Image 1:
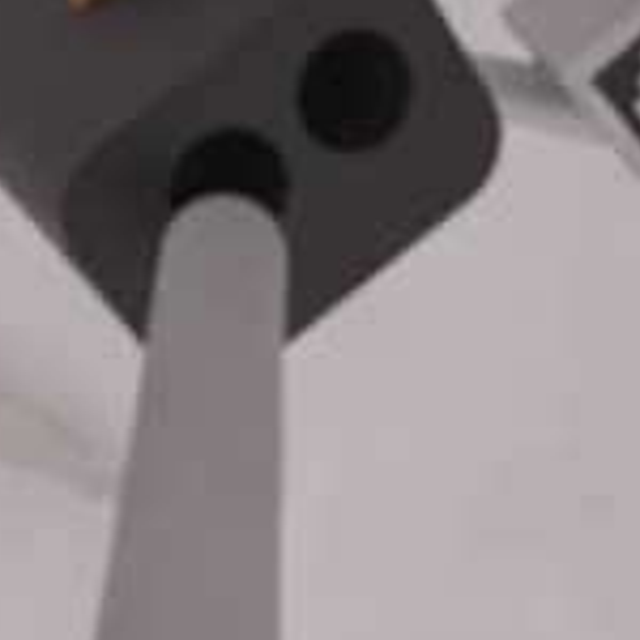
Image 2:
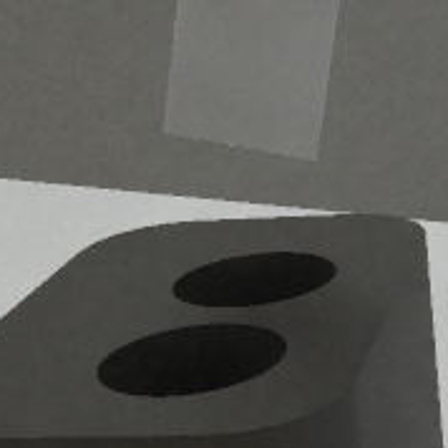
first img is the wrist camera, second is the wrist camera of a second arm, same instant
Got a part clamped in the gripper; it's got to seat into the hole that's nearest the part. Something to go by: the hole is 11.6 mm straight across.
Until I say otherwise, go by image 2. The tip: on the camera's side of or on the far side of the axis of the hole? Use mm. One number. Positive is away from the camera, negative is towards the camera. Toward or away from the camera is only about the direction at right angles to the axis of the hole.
+4.7
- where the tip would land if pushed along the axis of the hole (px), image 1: (196, 229)
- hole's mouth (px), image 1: (229, 189)
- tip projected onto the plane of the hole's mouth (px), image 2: (257, 257)
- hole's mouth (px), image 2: (254, 278)

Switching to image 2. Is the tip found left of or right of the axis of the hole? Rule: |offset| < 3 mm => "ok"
ok
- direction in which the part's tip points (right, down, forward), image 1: [-0.06, -0.44, 0.90]

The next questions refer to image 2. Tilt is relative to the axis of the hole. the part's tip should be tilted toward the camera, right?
no

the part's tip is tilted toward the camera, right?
yes

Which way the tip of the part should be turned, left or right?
It should be turned to the right.

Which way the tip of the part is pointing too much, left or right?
It points too much to the left.
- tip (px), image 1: (224, 255)
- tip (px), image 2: (240, 147)
